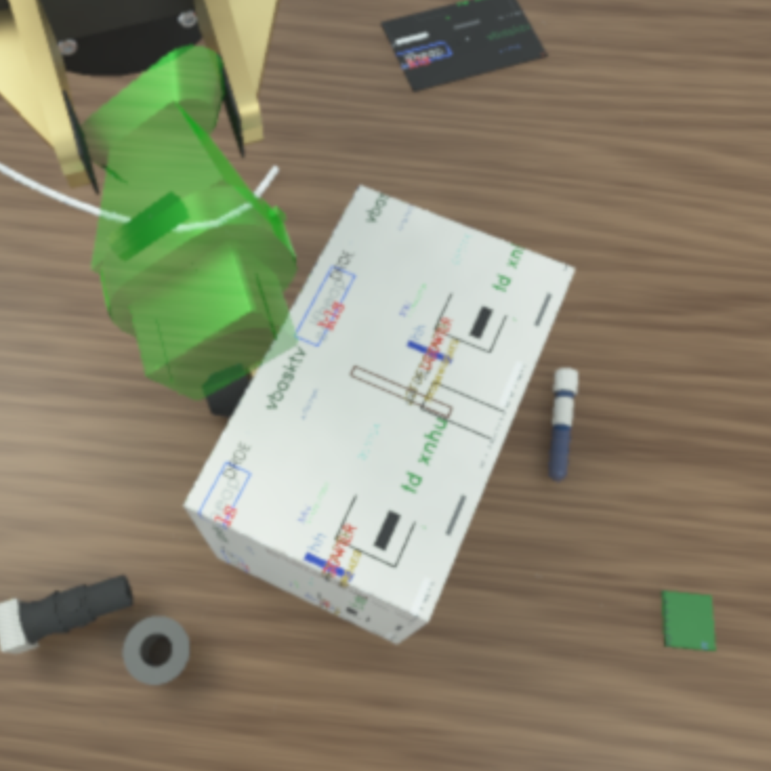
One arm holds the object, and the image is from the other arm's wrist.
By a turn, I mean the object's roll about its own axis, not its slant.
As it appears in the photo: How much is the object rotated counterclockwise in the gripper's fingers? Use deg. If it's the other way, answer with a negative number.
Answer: 27

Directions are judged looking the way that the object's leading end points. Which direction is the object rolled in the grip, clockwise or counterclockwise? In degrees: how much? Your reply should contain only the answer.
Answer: 27° clockwise

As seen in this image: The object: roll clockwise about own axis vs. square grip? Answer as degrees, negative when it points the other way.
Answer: -27
